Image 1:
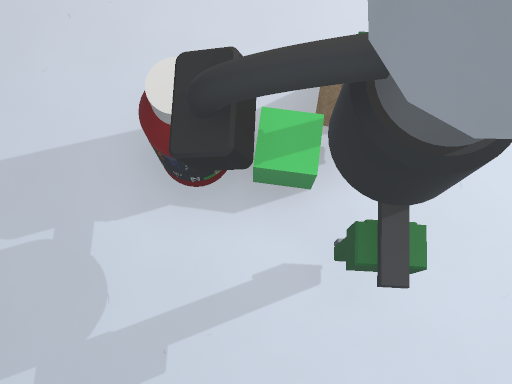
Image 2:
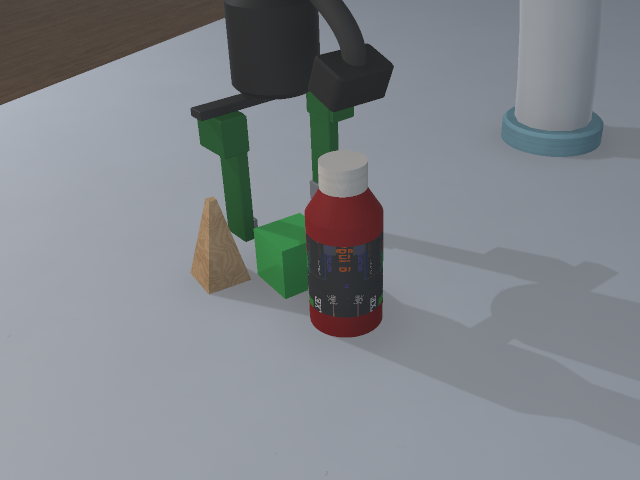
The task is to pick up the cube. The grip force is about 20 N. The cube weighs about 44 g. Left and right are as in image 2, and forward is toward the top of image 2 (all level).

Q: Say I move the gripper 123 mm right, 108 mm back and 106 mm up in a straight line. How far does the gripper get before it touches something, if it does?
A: About 12 mm
